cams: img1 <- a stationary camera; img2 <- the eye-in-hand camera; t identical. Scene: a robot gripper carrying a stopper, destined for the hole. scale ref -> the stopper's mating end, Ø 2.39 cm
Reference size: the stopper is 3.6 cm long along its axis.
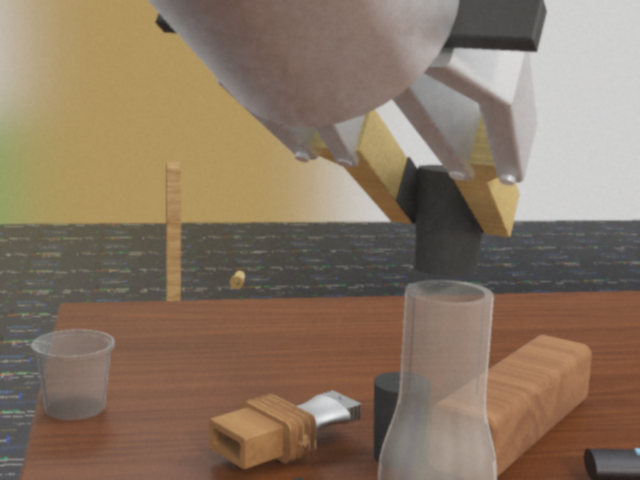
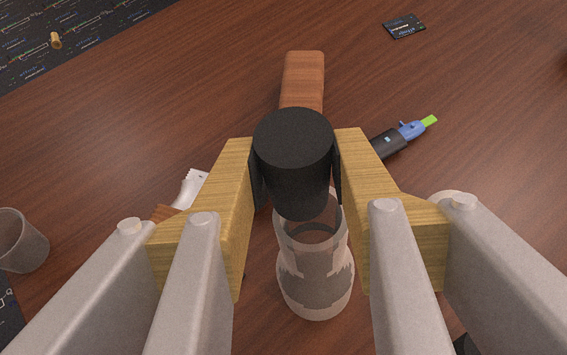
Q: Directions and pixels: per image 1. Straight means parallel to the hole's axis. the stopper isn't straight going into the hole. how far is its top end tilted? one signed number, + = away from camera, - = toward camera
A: +3°
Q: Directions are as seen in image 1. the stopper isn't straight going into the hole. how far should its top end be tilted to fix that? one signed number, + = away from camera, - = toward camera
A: -3°
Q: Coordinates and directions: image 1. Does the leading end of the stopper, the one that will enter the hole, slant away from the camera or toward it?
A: toward
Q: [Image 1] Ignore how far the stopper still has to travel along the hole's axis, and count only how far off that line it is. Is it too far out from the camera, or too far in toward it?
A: Too far out from the camera, 6 mm.
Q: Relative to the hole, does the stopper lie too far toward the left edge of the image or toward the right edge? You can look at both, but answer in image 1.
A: It lies too far toward the left edge.
